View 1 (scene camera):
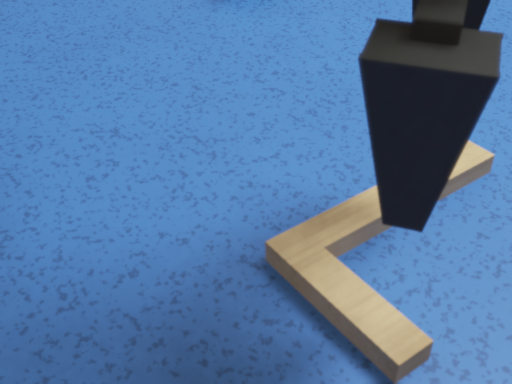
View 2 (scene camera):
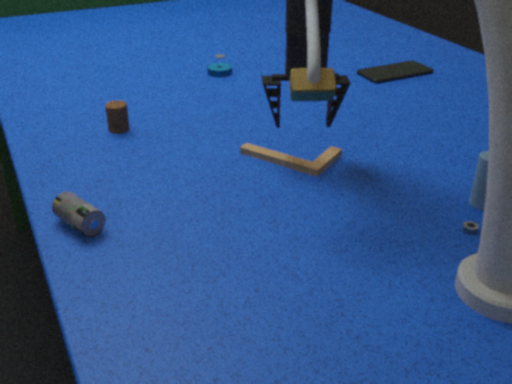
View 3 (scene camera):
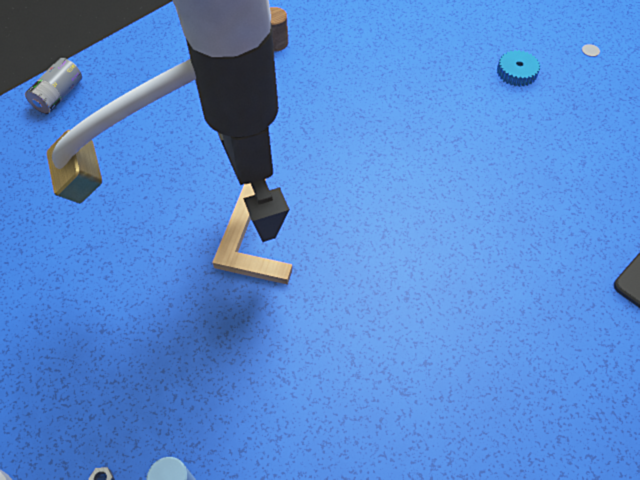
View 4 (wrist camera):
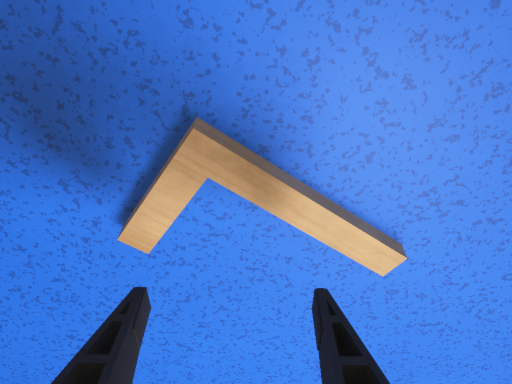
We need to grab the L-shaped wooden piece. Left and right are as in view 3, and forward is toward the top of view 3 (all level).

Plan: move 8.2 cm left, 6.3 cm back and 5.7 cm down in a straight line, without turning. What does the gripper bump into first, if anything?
The table
